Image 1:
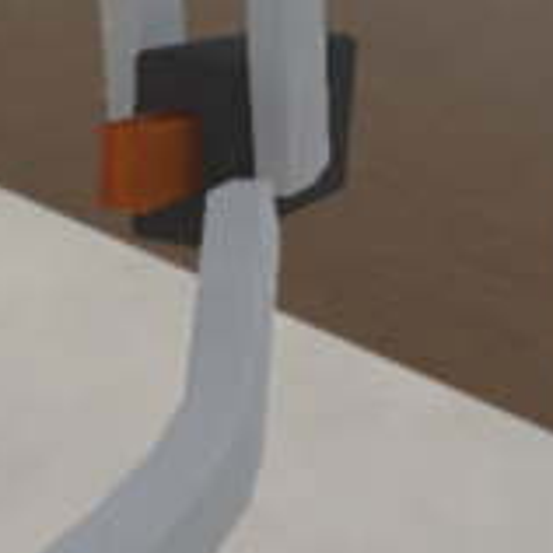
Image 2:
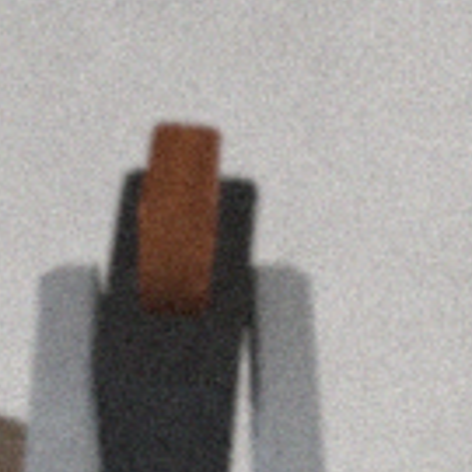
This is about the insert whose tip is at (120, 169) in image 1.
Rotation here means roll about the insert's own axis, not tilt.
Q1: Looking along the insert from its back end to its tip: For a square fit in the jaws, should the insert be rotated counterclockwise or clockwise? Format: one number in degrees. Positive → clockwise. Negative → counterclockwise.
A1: 6.3

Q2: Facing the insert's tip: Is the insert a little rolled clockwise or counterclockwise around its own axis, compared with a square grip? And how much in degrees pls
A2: 6.3 deg clockwise

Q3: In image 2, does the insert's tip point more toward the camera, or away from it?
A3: toward

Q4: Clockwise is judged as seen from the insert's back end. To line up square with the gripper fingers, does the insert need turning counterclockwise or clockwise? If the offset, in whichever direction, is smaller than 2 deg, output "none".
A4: clockwise

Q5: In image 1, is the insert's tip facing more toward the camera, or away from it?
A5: toward
